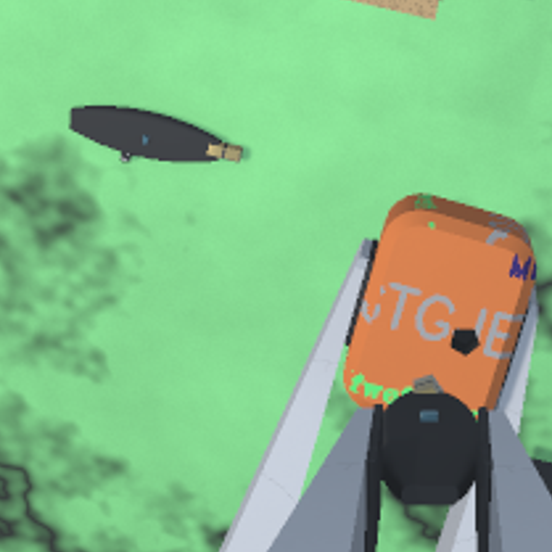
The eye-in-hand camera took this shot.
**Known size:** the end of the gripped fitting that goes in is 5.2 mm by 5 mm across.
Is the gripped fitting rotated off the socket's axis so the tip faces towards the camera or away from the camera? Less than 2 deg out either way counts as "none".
away
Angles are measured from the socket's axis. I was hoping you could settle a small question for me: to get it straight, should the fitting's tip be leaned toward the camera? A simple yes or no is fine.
Yes
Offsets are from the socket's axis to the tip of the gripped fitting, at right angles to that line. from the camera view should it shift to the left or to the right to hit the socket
to the right
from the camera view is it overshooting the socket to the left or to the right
to the left
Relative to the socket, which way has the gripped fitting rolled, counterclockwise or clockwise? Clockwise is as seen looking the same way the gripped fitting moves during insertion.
counterclockwise
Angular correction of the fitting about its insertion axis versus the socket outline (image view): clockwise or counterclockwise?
clockwise
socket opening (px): (464, 341)
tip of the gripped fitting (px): (426, 389)
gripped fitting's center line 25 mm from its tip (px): (428, 432)
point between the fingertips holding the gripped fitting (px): (429, 456)
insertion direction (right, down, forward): [-0.05, -0.23, 0.97]
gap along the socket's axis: 24 mm
